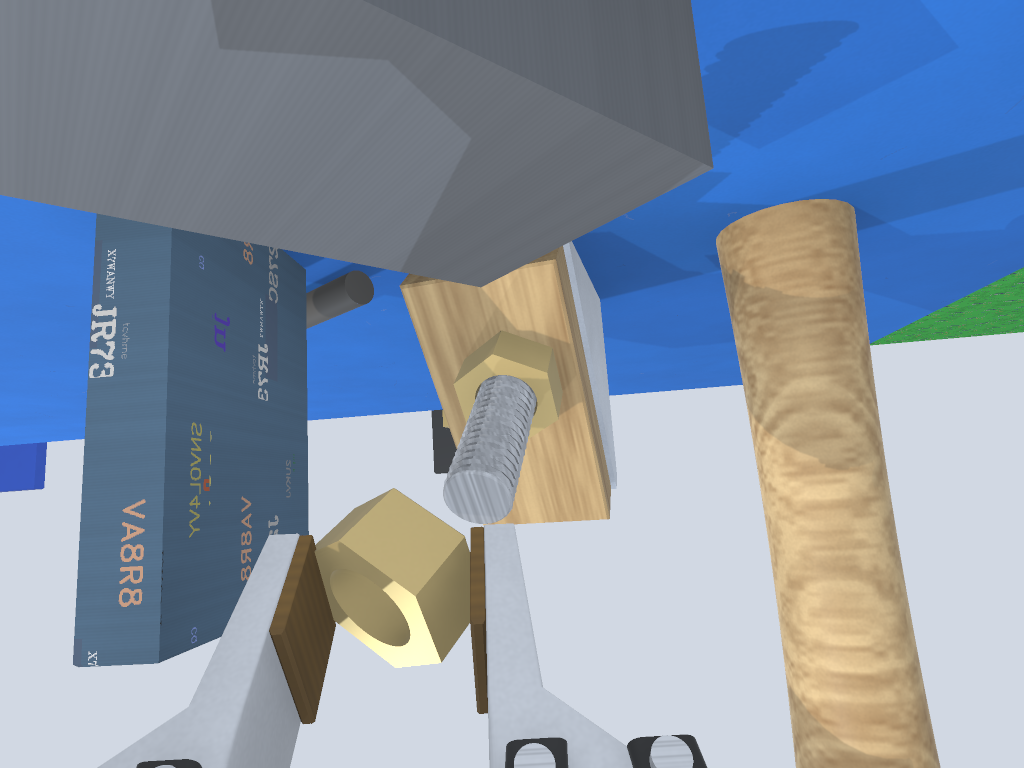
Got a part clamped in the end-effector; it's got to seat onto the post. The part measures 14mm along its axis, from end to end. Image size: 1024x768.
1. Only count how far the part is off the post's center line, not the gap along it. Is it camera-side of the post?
Yes.
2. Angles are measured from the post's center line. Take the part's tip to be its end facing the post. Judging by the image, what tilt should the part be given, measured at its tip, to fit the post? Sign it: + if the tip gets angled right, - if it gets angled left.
-19.4°
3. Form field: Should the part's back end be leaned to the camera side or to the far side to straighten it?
The back end should be leaned 7.3° to the camera side.
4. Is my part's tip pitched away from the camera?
No.
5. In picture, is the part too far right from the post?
No
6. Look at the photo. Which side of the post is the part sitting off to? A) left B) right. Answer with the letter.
A
